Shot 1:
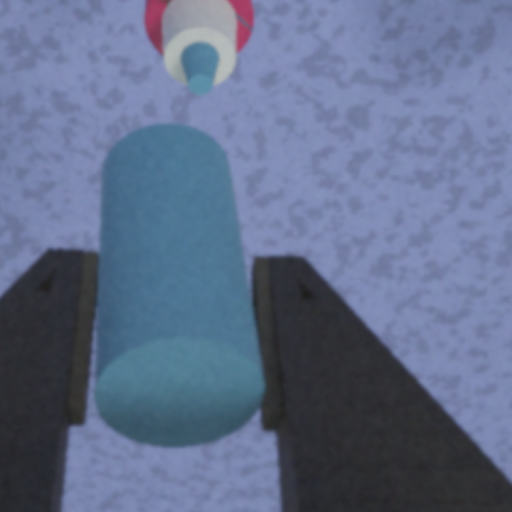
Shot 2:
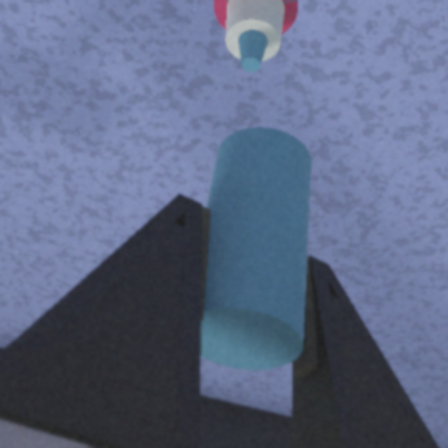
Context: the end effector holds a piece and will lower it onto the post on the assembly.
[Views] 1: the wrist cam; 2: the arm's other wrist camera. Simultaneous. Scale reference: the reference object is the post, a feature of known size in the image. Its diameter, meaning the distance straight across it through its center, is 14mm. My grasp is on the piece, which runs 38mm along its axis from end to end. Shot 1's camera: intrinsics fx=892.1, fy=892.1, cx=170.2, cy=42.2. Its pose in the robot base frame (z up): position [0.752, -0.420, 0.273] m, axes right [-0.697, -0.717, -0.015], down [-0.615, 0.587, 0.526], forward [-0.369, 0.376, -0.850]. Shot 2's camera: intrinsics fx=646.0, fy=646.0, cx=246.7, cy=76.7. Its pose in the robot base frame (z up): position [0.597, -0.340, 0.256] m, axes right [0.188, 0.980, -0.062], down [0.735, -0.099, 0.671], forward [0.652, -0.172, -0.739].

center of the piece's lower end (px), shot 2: [264, 159]
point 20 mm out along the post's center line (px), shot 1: [202, 160]

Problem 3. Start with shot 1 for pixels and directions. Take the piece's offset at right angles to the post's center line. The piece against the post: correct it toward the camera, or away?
away

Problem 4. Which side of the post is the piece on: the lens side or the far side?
the lens side

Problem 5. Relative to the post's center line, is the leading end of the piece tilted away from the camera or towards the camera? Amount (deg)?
0 degrees
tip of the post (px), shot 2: [250, 64]
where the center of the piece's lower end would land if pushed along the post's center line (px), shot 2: [268, 77]
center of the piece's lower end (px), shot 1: [165, 173]
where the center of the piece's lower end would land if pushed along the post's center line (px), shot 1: [168, 80]
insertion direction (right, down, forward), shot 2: [0.06, -0.67, 0.74]
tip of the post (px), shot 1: [200, 84]
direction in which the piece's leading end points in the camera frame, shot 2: [0.11, -0.64, 0.76]
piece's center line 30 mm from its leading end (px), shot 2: [247, 296]
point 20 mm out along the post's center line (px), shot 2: [245, 130]

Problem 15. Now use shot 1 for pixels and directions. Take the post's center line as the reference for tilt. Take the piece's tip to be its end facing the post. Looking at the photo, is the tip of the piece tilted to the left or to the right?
To the left.

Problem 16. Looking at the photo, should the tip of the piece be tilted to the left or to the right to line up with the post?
To the right.
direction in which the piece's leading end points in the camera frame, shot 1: [-0.04, -0.52, 0.85]

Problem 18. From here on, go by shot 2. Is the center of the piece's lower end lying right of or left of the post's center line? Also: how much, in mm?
right, 4.2 mm

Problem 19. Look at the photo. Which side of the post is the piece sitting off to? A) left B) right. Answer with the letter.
B
